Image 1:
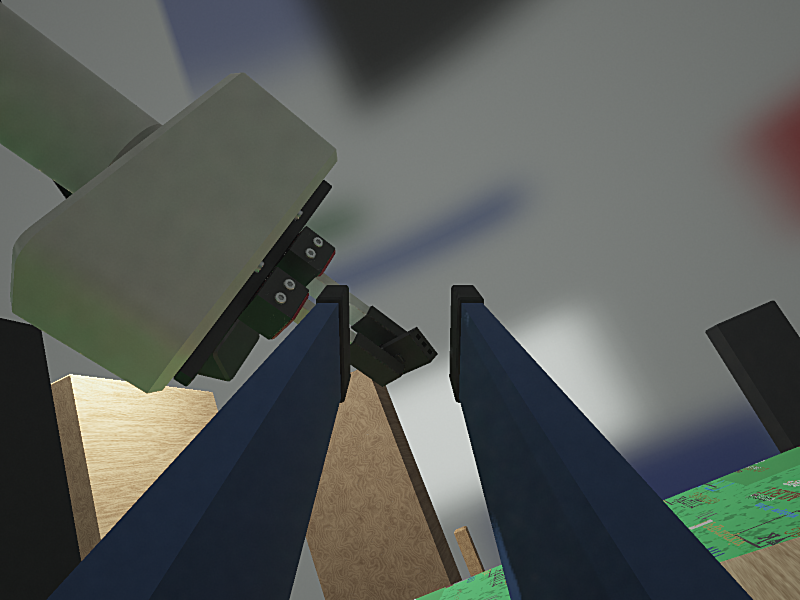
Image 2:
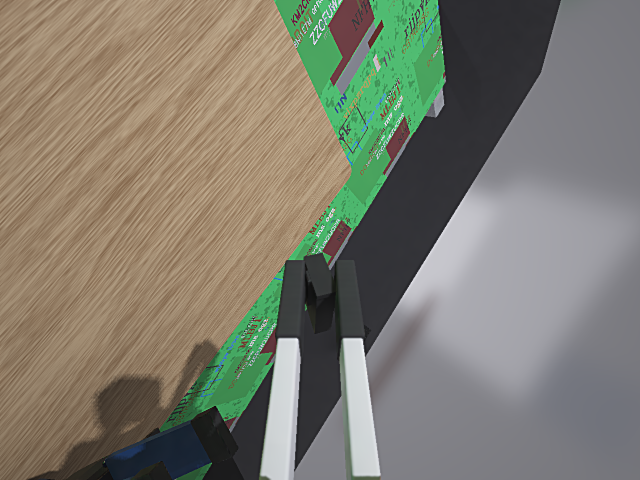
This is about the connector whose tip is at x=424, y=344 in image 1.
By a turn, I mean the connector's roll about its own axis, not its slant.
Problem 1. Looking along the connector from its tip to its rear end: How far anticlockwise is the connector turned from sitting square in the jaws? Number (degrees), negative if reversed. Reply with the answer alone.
-17
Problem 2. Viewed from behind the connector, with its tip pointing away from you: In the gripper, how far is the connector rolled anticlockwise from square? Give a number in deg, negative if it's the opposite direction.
+17
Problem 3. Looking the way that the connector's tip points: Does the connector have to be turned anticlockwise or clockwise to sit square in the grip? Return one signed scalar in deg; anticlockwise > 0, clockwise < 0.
-17
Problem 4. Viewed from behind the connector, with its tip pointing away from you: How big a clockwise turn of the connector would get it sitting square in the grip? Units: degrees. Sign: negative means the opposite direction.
+17
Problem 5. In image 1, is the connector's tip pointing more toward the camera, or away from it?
Toward
